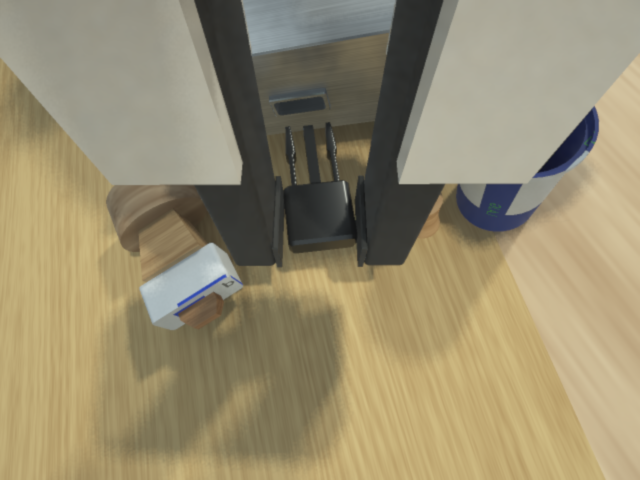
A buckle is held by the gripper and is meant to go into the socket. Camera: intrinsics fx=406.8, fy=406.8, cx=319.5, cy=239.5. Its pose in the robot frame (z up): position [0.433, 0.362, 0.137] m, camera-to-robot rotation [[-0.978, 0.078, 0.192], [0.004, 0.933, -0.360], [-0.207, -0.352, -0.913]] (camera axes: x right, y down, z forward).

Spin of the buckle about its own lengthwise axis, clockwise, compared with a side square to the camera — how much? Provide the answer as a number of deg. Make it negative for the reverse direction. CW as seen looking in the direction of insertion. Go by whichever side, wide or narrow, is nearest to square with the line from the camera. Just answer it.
3
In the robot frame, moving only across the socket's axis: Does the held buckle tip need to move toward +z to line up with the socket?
No
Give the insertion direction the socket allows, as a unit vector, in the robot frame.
[0.00, -1.00, 0.00]
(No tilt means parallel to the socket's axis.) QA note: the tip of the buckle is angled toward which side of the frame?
Left
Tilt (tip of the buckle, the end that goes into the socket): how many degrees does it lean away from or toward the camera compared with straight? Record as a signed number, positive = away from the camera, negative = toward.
2°
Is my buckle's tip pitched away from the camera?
Yes.
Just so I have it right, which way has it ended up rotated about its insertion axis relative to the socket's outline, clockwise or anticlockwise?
Clockwise
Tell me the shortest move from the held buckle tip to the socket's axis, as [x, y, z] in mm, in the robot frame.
[3.8, 0.0, -2.6]
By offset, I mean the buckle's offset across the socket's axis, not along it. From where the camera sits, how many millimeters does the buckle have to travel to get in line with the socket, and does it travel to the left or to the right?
3.0 mm, to the left
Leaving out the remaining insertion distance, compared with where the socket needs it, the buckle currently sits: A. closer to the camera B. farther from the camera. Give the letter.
A
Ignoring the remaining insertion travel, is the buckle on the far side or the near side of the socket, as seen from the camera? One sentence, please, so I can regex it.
It is on the near side.
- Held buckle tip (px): (308, 129)
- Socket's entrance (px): (299, 106)
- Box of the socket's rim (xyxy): [272, 95, 326, 115]
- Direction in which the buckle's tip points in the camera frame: [-0.12, -0.92, 0.38]
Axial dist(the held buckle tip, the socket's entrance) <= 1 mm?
No
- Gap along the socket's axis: 12.7 mm
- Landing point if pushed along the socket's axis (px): (308, 100)
